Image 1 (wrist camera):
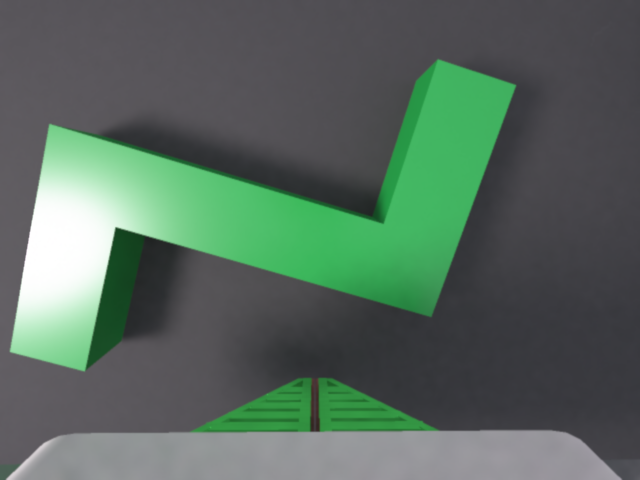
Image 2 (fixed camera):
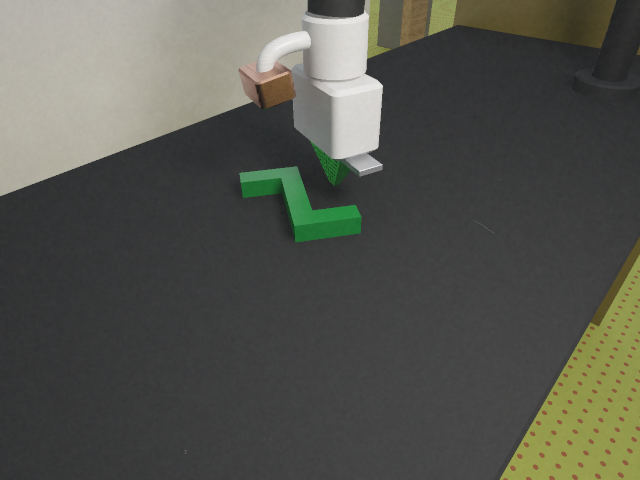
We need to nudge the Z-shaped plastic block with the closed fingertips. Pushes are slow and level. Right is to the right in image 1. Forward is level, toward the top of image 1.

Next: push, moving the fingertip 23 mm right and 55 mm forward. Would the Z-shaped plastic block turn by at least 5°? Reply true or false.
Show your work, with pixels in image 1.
The push goes from (315, 386) to (396, 205).
In image 1, it goes mostly up.
The center of mass is at (256, 221).
The push's line passes right of the center of mass.
Pushing up, right of the center of mass, turns it counterclockwise.
Answer: true
